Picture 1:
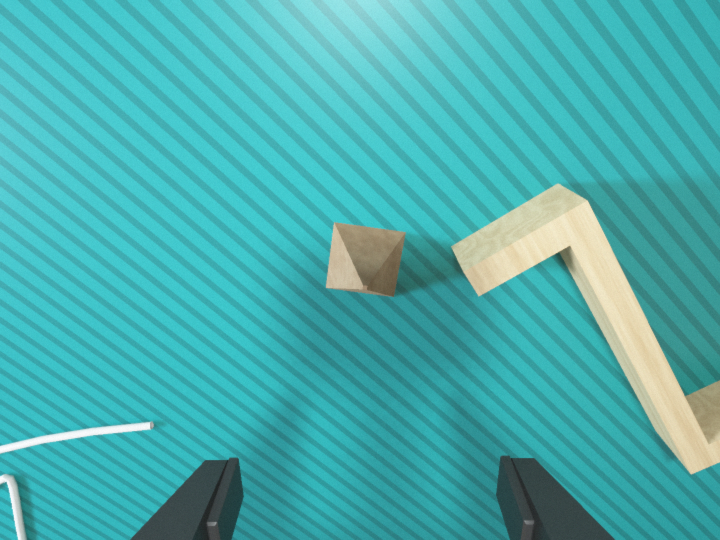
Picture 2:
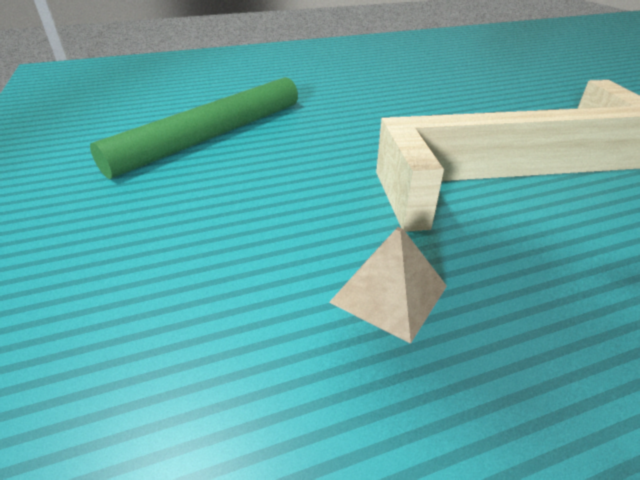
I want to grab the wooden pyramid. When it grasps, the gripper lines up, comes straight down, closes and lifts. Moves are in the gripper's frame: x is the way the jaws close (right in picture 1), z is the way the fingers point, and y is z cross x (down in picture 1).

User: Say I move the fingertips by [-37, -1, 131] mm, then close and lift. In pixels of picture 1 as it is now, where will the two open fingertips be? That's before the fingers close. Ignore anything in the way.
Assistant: [228, 270] and [354, 269]

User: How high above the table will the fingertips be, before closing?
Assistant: 18 mm

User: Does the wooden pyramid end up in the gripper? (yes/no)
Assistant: no

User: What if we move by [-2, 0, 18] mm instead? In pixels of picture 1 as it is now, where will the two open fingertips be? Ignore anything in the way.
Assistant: [249, 425] and [473, 423]

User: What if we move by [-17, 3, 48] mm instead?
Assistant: [226, 375] and [410, 373]

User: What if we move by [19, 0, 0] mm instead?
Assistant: [320, 475] and [577, 474]
